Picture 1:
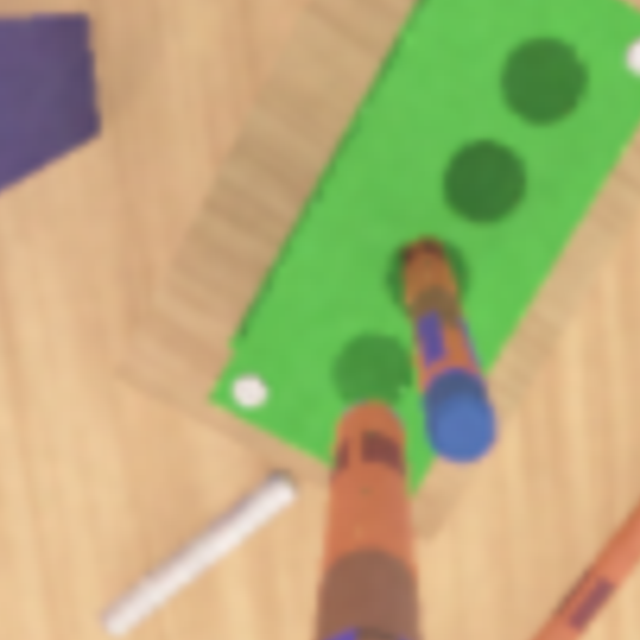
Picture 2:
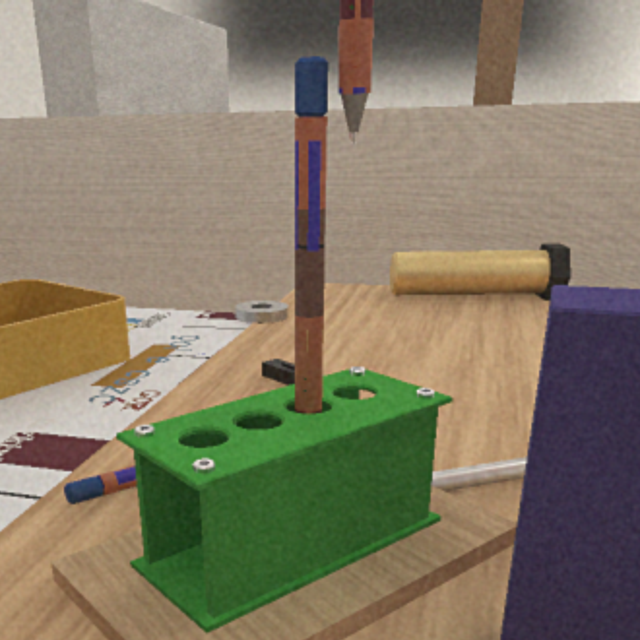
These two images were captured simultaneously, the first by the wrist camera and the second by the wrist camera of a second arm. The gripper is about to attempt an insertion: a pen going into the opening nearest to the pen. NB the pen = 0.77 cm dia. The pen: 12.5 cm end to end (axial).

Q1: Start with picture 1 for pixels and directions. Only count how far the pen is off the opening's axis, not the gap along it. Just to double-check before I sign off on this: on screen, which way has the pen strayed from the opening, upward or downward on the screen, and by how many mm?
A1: Upward, 12.1 mm
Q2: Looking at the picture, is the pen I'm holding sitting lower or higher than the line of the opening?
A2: higher
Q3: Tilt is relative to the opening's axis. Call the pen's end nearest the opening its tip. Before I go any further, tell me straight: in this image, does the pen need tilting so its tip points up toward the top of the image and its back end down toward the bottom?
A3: Yes
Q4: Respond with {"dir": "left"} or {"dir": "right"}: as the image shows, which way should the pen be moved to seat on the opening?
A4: {"dir": "right"}
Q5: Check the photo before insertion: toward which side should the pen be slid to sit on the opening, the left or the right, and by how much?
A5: The right, 1.0 mm
